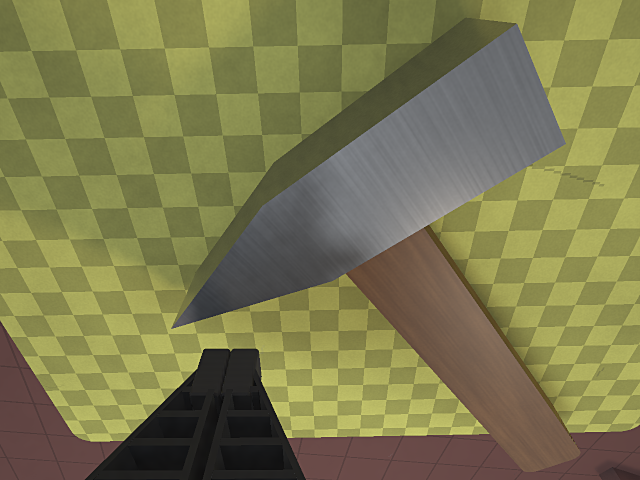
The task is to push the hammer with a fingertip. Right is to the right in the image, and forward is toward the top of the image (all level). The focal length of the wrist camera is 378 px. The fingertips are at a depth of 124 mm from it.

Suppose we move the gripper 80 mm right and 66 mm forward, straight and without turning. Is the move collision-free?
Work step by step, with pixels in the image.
Path of the gripper's tip: (233, 363) to (538, 172)
Height above the table: 23 mm to 23 mm
After 43 mm, a finger hits the hammer at (303, 289).
Answer: No.

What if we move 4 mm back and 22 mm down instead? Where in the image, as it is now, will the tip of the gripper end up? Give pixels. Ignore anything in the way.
(245, 323)

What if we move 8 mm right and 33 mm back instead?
(265, 421)

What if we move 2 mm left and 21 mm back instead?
(235, 402)

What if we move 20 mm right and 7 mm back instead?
(296, 376)

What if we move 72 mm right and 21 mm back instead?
(440, 399)

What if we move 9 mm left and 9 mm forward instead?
(201, 345)
